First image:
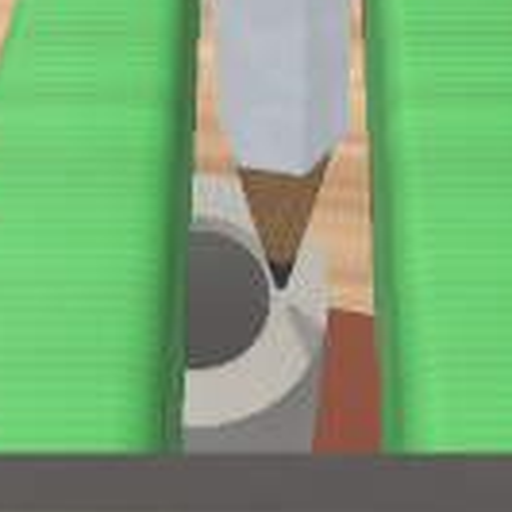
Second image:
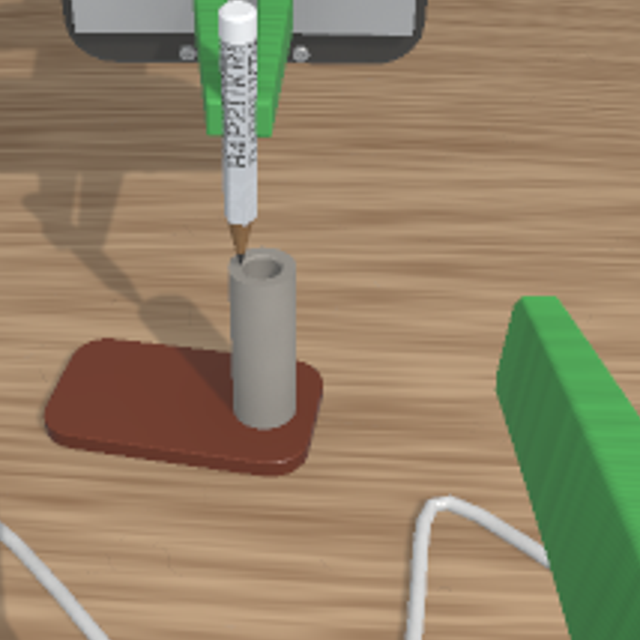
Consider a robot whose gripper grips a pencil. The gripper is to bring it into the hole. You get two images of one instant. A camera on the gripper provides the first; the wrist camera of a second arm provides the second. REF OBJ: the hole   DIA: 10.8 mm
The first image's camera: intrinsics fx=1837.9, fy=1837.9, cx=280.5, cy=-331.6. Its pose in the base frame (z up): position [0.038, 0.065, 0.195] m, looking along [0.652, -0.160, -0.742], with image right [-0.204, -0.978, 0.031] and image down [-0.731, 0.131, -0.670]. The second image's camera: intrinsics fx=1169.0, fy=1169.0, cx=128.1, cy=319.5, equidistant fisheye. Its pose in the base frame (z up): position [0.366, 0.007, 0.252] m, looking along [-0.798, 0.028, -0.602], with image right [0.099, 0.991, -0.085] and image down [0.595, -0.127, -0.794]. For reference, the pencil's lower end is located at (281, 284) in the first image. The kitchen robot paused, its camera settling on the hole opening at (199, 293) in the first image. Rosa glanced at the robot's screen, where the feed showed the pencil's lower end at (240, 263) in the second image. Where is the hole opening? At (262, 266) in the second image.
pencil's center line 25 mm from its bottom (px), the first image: (281, 63)
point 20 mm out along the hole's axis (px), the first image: (198, 169)
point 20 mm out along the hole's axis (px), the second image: (260, 207)
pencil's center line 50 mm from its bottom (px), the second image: (239, 125)
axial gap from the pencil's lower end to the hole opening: 1.4 mm
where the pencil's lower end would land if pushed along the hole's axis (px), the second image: (240, 267)
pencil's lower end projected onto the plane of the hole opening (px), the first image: (280, 292)
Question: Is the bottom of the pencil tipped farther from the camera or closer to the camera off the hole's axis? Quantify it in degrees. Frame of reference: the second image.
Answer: farther, 10 degrees
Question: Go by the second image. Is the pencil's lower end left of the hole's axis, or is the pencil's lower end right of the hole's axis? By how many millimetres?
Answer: left, 6.1 mm
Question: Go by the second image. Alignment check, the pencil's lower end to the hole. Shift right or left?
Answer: right
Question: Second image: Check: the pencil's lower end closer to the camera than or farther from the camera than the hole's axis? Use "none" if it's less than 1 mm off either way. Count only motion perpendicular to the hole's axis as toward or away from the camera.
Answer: none
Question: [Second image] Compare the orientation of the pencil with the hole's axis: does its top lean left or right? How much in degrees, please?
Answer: right, 1 degree
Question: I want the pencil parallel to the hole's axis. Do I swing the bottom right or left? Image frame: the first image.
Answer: left
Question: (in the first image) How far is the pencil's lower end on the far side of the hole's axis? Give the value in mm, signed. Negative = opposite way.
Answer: +0.3
